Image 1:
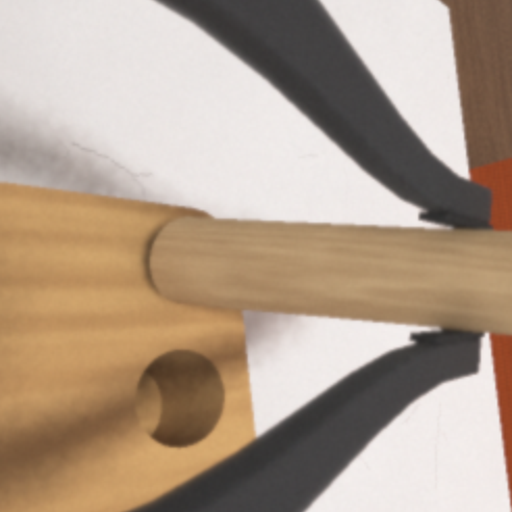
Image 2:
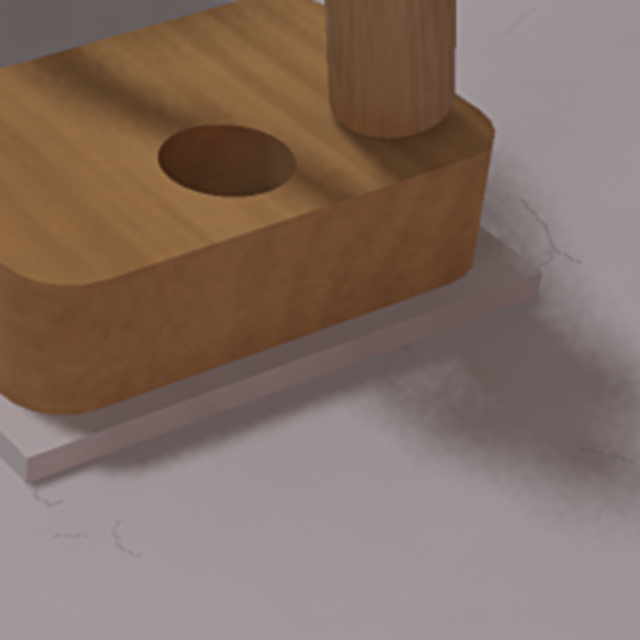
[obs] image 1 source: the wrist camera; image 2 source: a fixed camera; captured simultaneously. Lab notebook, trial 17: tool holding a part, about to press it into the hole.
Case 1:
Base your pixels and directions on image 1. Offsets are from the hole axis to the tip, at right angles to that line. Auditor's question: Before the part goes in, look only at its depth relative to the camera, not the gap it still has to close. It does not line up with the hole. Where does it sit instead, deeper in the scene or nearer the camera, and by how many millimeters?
Deeper in the scene, 6.4 mm
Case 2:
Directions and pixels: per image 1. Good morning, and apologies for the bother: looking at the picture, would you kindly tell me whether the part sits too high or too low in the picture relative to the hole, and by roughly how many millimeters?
Too high, by 31.3 mm
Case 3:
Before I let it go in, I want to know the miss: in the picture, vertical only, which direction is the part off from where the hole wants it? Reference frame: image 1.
Up
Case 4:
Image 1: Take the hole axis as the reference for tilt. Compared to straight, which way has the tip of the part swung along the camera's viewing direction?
Toward the camera
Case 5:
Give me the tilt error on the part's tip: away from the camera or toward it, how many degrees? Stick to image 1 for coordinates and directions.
Toward the camera, 4°
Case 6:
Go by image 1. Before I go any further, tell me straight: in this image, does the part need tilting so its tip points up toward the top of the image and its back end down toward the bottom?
No
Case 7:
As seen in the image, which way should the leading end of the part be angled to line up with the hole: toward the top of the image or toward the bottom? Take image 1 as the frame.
bottom
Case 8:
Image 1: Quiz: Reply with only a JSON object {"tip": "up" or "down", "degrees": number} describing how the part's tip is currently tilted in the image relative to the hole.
{"tip": "up", "degrees": 15}
